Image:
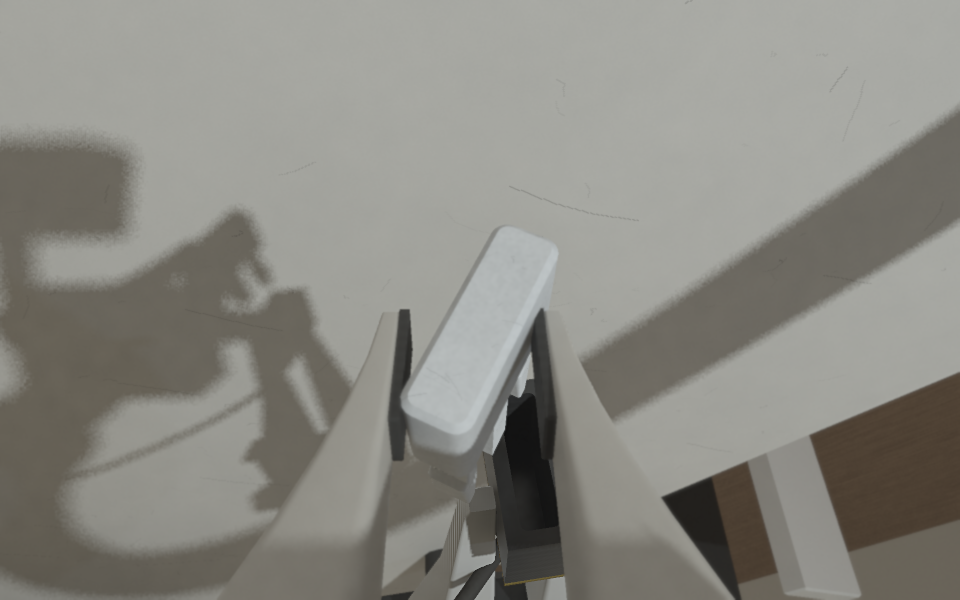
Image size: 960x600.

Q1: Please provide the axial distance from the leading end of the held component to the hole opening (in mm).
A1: 14.2
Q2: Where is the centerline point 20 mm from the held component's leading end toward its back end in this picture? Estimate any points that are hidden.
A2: (482, 393)
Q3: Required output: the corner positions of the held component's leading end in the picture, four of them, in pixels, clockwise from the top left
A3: (492, 371), (525, 386), (469, 504), (433, 487)
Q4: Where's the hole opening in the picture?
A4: (528, 458)
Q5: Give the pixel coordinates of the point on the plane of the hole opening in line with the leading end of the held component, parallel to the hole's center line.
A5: (481, 463)
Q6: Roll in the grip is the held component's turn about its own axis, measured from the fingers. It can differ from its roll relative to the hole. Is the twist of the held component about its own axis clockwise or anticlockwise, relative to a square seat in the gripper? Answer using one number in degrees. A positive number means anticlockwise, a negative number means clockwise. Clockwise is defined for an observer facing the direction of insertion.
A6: -26
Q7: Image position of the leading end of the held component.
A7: (481, 435)
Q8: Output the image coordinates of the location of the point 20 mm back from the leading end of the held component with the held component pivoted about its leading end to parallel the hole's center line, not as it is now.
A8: (481, 386)
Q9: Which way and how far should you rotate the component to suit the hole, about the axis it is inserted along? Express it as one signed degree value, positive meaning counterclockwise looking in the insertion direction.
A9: +34°
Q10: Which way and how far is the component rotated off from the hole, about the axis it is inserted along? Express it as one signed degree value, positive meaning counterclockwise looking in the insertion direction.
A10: -34°
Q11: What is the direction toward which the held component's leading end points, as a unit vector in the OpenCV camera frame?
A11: [-0.01, 0.49, 0.87]
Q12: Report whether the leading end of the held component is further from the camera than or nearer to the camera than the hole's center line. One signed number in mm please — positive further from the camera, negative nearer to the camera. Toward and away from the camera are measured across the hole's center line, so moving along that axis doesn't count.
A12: -1.7
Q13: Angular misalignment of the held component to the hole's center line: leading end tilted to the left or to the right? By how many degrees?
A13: 1° left
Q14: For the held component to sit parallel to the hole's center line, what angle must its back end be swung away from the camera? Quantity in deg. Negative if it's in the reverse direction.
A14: 4
